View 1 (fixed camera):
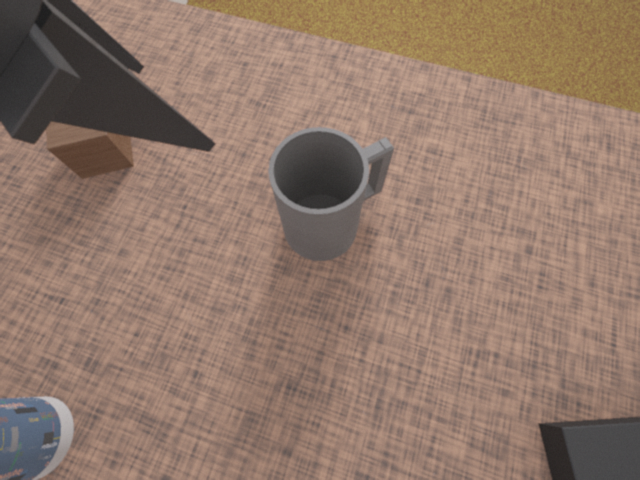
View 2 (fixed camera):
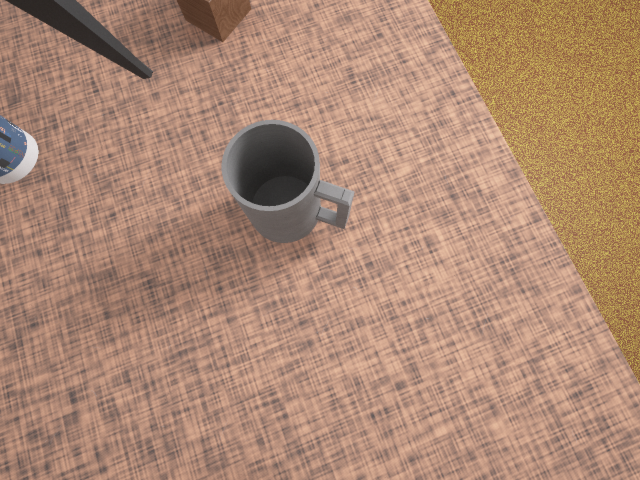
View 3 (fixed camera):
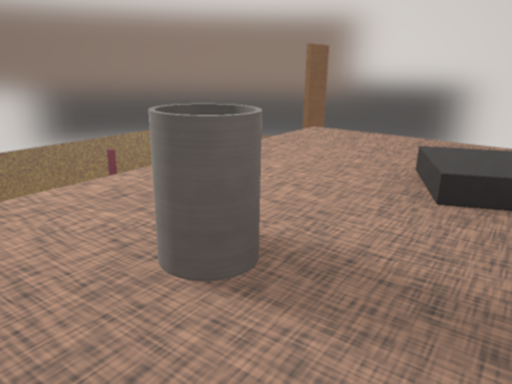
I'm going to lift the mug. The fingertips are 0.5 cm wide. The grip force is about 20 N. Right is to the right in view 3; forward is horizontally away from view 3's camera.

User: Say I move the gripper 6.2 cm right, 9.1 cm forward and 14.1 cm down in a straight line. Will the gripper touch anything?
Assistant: Yes
